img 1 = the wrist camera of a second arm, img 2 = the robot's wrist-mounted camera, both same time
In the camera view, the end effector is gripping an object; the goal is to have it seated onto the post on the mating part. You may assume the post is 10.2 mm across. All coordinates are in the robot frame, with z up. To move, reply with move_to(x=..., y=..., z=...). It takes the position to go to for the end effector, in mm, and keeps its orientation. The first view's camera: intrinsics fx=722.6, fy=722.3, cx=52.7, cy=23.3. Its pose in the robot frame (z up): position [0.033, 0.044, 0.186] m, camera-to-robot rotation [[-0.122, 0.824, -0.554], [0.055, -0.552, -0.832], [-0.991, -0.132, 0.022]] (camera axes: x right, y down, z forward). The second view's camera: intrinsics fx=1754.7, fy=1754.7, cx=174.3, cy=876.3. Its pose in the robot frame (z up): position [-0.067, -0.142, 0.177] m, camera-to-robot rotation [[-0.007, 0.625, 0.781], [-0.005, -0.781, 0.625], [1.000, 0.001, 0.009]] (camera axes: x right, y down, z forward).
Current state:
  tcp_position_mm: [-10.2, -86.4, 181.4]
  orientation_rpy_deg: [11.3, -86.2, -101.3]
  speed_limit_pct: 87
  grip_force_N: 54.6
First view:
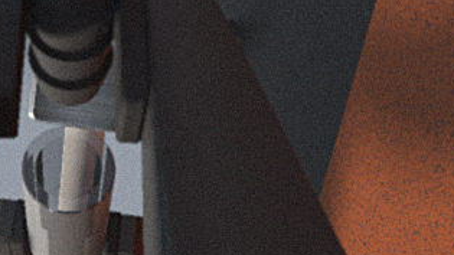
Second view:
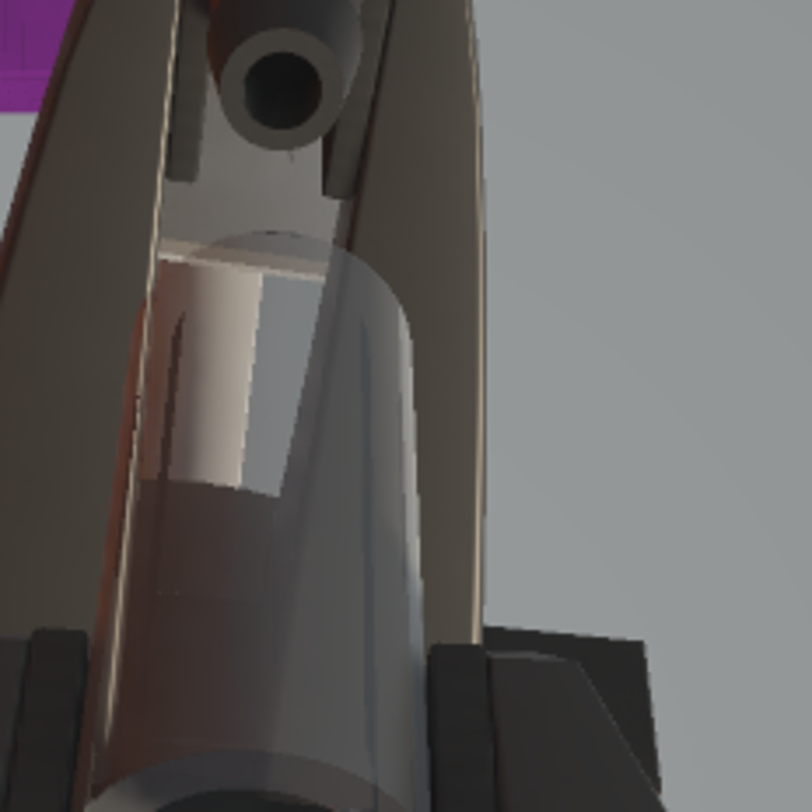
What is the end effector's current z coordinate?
181.4 mm
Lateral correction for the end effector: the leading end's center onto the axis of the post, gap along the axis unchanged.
move_to(x=-10.2, y=-86.4, z=181.4)
